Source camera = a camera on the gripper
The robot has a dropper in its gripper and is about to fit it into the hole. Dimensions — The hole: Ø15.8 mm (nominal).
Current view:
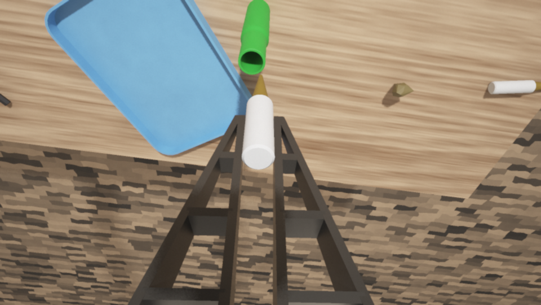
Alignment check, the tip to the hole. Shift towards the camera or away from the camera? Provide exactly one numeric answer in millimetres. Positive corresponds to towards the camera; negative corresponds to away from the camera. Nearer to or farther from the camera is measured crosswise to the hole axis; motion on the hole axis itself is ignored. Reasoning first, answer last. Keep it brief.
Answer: Tip at [260, 76], hole at [251, 62]
Gap along the axis ≈ 30.1 mm
Pushed straight in, it lands at [262, 55]
Its miss has a component of 7.5 px towards the camera
Scale that way ≈ 1.39 px/mm
Offset = 7.5 / 1.39 = 5.4 mm
Answer: -5.4

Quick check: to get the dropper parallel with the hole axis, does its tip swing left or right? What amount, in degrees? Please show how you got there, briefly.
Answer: Tip at [260, 76]
50 mm back along its center line: [259, 122]
If it were straight, that would be at [257, 123]
The difference has a component of 1.8 px right
At about 2.08 px/mm, that's 1.8 / 2.08 = 0.9 mm
Its tail end leans asin(0.9 / 50) = 1° that way, so its tip points left
Answer: 1 degree right

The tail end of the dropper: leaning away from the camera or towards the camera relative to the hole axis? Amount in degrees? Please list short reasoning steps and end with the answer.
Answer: If it were straight, the dropper would be seen about 27° from end-on
It's seen about 26° from end-on
Its tail end leans 27 - 26 = 1° towards the camera, so its tip points away from the camera
Answer: 1 degree towards

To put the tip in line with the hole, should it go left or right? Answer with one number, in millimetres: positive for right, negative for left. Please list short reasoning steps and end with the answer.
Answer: Tip at [260, 76], hole at [251, 62]
Gap along the axis ≈ 30.1 mm
Pushed straight in, it lands at [262, 55]
Its miss has a component of 10.0 px right
Scale that way ≈ 1.47 px/mm
Offset = 10.0 / 1.47 = 6.8 mm
Answer: -6.8

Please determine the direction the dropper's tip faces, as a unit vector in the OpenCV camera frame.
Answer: [0.00, -0.61, 0.79]

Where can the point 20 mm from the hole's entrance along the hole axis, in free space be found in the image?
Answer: [249, 75]

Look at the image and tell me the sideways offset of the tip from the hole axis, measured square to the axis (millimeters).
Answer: 8.7
